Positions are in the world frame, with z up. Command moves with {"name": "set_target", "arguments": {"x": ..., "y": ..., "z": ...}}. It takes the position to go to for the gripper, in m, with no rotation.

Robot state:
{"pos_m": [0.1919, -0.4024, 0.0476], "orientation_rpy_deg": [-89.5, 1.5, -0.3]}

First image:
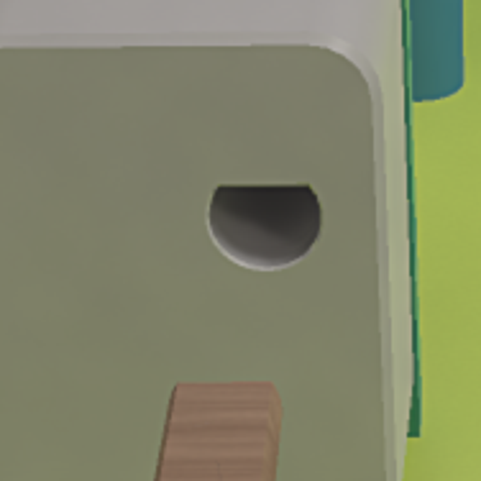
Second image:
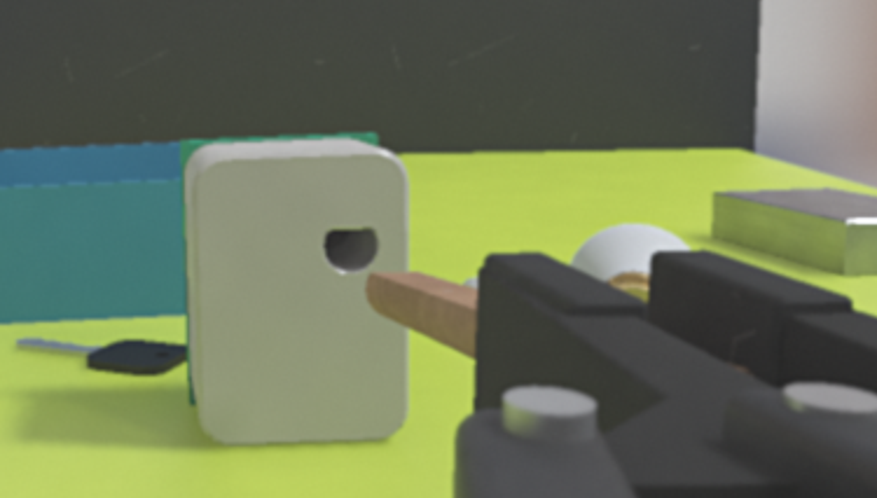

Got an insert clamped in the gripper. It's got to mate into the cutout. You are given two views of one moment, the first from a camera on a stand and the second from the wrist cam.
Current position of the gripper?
[0.1919, -0.4024, 0.0476]
